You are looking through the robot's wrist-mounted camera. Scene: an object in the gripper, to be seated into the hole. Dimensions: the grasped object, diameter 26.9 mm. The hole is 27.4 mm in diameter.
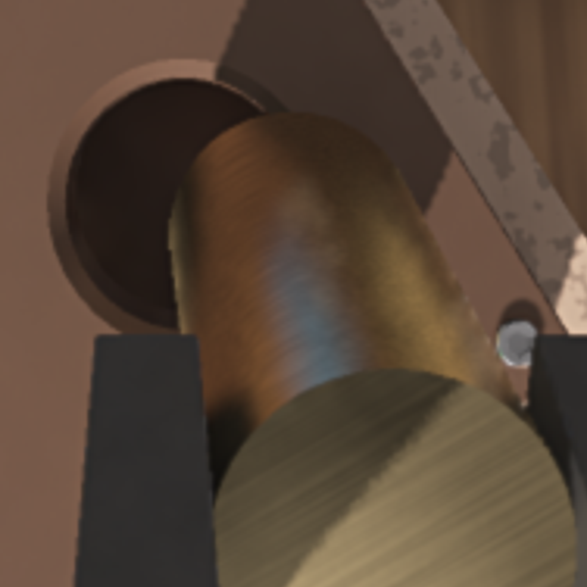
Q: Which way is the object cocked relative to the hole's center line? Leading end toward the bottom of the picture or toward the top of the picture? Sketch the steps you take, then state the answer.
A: Leading end at x=293, y=234
50 mm back along its center line: x=371, y=481
If it were straight, that would be at x=327, y=283
The difference has a component of 202.1 px toward the bottom of the picture
At about 13.73 px/mm, that's 202.1 / 13.73 = 14.7 mm
Its back end leans asin(14.7 / 50) = 17° that way, so its leading end points toward the top of the picture
Answer: up

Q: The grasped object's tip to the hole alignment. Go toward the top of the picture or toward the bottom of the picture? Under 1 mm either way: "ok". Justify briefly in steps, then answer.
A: Leading end at x=293, y=234, hole at x=184, y=201
Gap along the axis ≈ 5.2 mm
Pushed straight in, it lands at x=290, y=230
Its miss has a component of 28.5 px toward the bottom of the picture
Scale that way ≈ 9.44 px/mm
Offset = 28.5 / 9.44 = 3.0 mm
Answer: up

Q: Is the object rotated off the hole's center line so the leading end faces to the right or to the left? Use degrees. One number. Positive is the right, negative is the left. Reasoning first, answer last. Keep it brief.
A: Leading end at x=293, y=234
50 mm back along its center line: x=371, y=481
If it were straight, that would be at x=327, y=283
The difference has a component of 38.6 px to the right
At about 12.71 px/mm, that's 38.6 / 12.71 = 3.0 mm
Its back end leans asin(3.0 / 50) = 3° that way, so its leading end points to the left
Answer: -3

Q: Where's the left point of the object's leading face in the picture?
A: x=169, y=236

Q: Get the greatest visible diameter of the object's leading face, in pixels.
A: 246 px

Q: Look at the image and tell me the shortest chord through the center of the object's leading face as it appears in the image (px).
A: 243 px

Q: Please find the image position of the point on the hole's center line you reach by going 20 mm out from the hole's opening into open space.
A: x=182, y=213

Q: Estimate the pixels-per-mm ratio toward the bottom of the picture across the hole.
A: 9.4

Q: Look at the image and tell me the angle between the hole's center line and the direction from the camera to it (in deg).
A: 3 degrees

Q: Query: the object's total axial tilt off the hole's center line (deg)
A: 18 degrees
